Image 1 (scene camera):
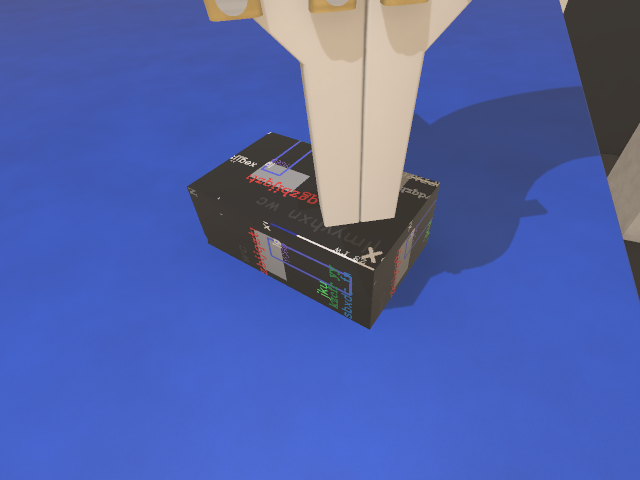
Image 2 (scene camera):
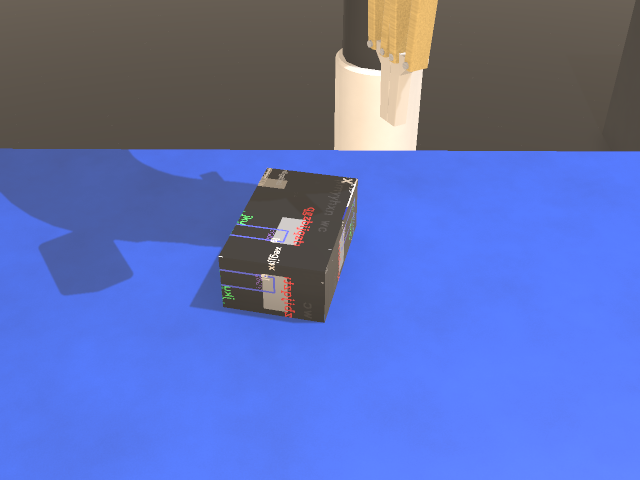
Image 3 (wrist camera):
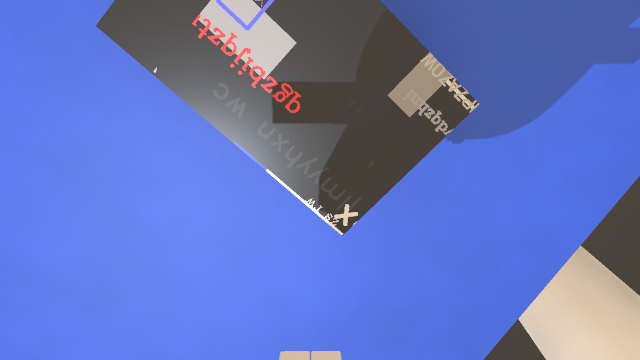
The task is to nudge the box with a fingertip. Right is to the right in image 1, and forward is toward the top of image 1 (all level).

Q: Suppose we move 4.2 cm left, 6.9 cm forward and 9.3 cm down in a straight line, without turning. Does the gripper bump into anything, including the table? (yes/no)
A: yes
